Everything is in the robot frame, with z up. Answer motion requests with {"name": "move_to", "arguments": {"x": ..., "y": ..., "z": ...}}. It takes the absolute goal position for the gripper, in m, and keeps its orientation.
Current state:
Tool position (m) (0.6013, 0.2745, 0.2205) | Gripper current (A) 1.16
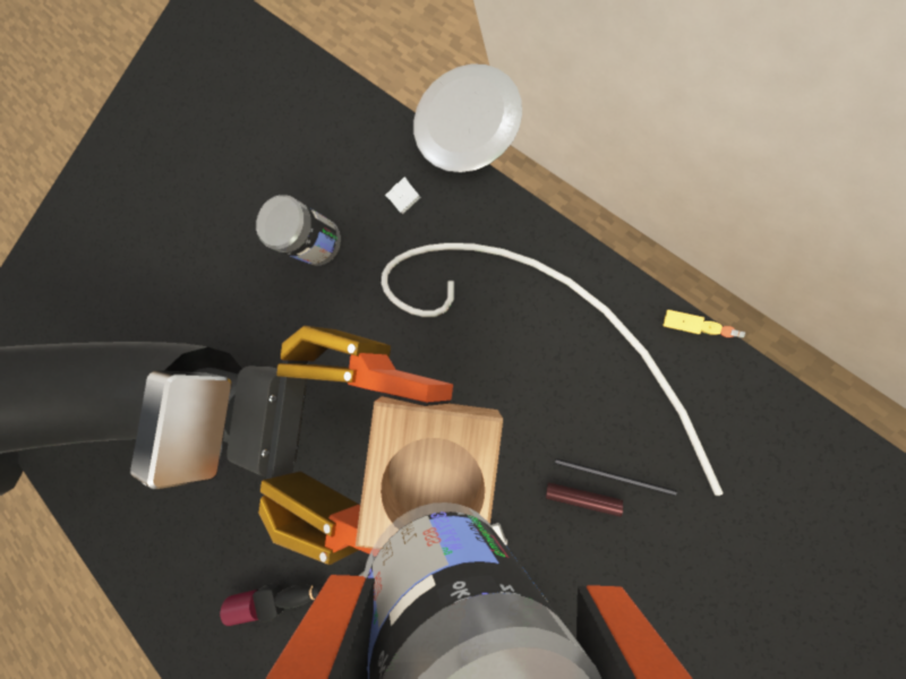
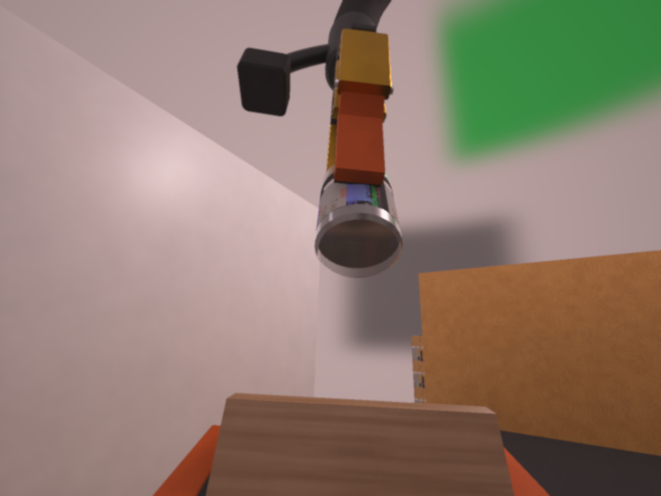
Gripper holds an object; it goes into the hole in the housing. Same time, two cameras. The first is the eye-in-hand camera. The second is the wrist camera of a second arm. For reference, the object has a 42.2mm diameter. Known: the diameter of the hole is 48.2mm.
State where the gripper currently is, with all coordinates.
(0.6013, 0.2745, 0.2205)
